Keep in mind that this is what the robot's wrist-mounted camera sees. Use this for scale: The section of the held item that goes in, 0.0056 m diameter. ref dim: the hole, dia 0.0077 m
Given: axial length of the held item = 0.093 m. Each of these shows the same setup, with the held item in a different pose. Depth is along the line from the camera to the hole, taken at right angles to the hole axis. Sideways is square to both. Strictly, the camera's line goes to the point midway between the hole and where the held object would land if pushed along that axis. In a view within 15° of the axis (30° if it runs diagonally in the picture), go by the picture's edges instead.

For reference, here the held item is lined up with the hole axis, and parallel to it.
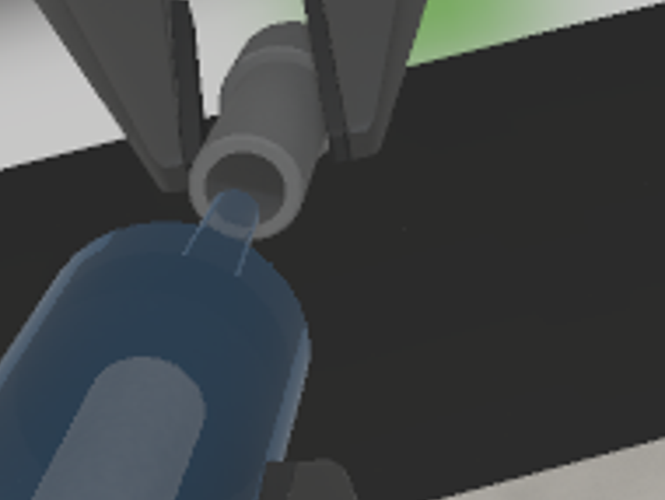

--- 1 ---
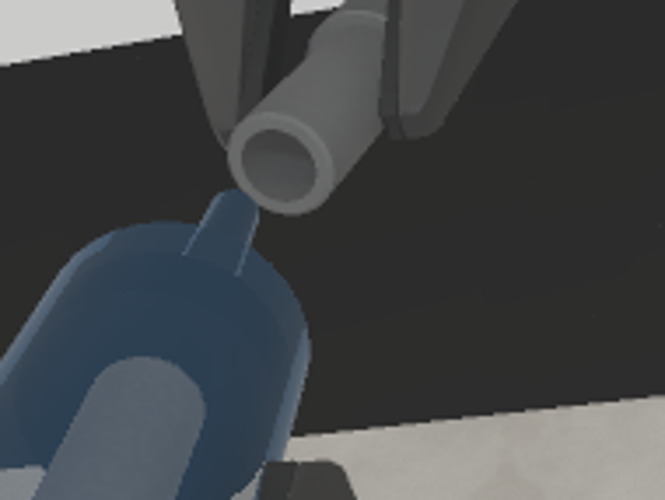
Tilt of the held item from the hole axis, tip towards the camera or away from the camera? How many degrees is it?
Away, 14.5 degrees
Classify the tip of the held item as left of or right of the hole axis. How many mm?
Left, 0.1 mm

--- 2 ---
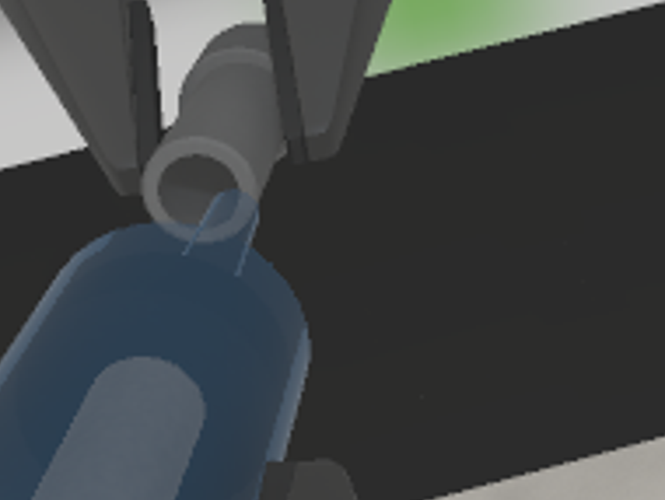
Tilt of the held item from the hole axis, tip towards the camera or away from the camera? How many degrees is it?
0.0 degrees
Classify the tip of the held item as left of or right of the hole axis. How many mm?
Right, 3.8 mm

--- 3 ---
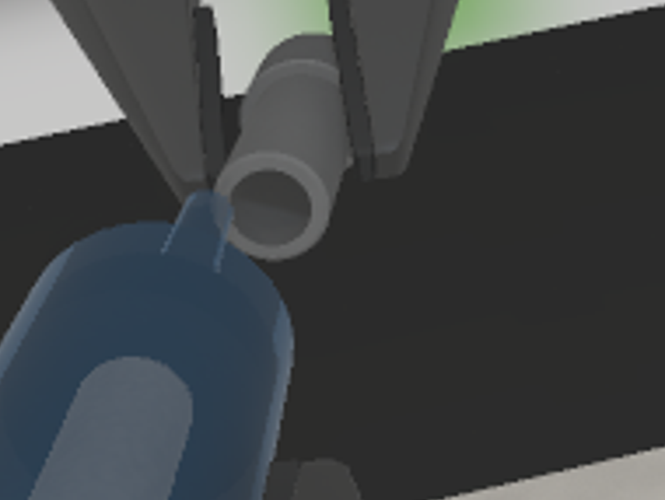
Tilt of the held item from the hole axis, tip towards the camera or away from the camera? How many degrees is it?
Away, 1.2 degrees
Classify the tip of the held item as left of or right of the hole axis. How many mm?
Left, 5.0 mm

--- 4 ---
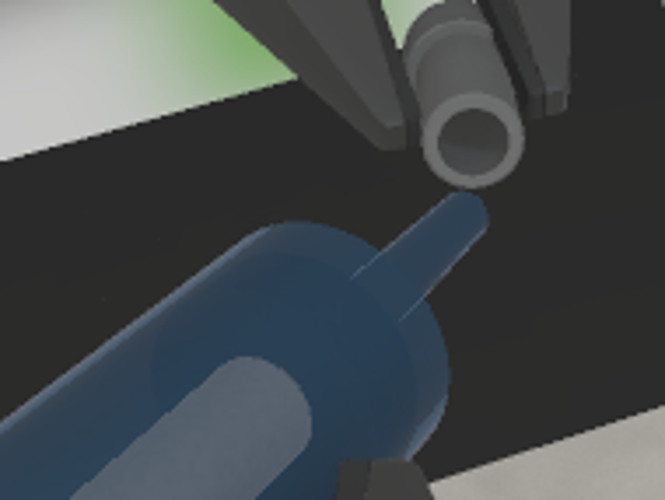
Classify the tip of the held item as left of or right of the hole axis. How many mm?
Left, 1.9 mm

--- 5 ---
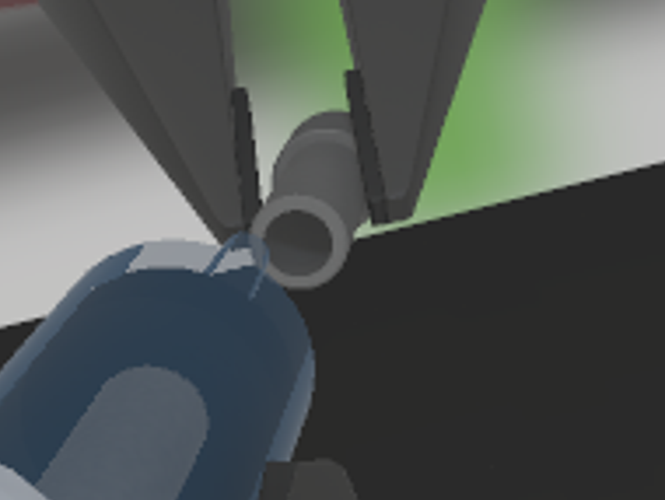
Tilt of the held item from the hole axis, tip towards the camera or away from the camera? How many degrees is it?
Towards, 0.4 degrees
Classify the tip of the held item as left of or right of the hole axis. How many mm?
Left, 4.1 mm

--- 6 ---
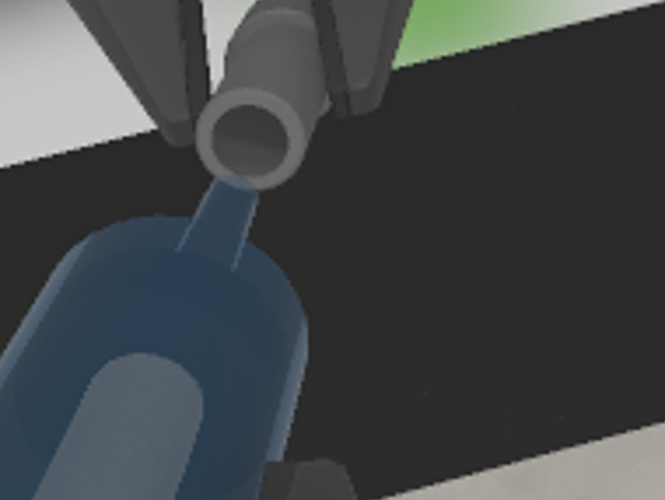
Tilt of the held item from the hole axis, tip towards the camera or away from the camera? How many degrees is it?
Towards, 1.8 degrees
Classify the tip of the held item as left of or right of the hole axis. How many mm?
Right, 0.8 mm

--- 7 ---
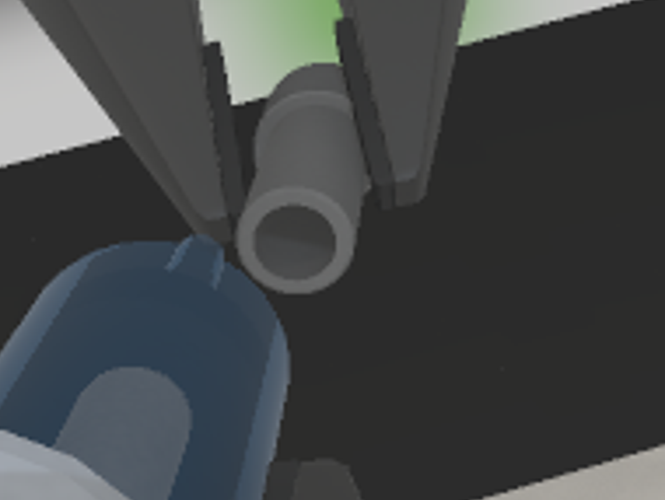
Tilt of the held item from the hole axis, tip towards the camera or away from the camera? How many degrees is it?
Away, 6.2 degrees
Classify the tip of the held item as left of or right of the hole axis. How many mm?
Left, 7.8 mm
